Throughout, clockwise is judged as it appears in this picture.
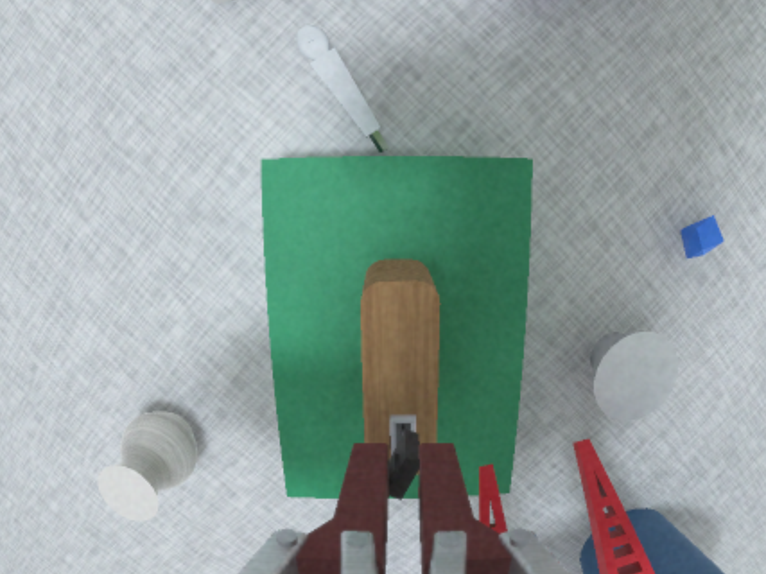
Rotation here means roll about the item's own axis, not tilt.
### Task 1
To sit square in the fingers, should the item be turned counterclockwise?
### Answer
Yes
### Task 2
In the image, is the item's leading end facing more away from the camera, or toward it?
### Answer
Away
